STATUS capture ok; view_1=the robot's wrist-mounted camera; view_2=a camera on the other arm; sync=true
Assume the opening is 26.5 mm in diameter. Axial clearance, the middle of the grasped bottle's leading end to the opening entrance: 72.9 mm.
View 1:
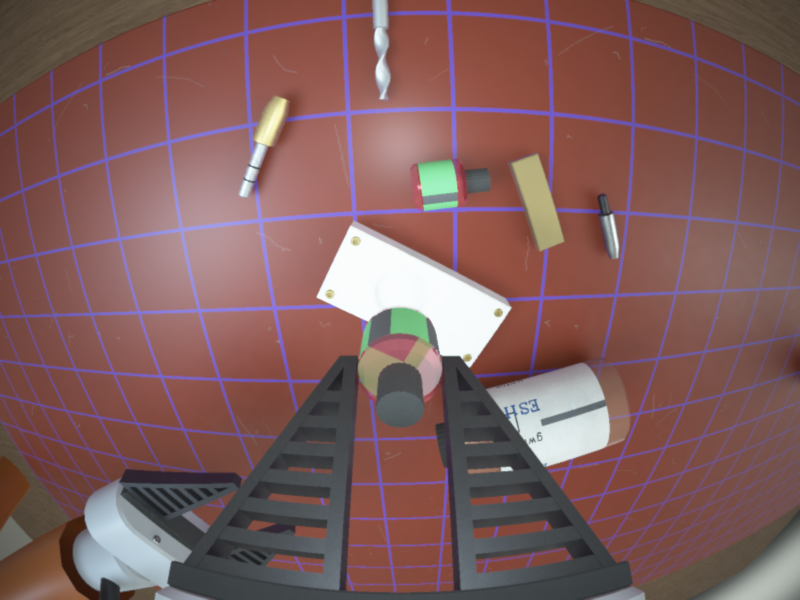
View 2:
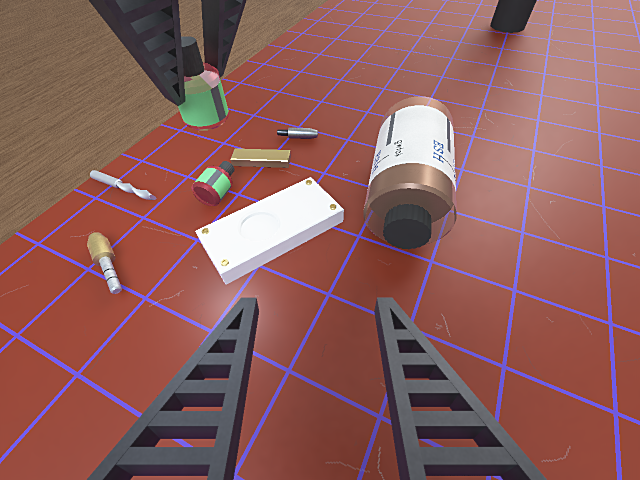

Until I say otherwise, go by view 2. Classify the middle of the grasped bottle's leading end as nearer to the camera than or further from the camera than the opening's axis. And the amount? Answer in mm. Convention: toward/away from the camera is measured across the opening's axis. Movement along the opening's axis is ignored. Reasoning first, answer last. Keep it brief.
View 2: leading end at (207,120), opening at (259,224)
View 1: leading end at (399,335), opening at (400,295)
Let g be the gap along the axis, d the offset away from view 2's camera, and s the offset to the right in view 2
s ≈ -11.8 mm
In view 2 it looks 58.2 mm out along the axis: 0.68 g + 0.73 d + 0.03 s = 58.2
In view 1 it looks 12.7 mm out along the axis: 0.39 g - 0.67 d + 0.63 s = 12.7
Solving: g = 72.8 mm, d = 12.4 mm
So: further, 12.4 mm
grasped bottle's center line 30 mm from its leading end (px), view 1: (399,394)
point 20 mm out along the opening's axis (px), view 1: (400,312)
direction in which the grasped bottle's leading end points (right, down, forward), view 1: [0.00, -0.40, 0.92]
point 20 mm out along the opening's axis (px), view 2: (253,203)
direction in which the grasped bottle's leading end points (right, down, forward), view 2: [0.02, 0.60, 0.80]
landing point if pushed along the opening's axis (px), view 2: (238,216)
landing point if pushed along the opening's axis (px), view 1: (399,263)
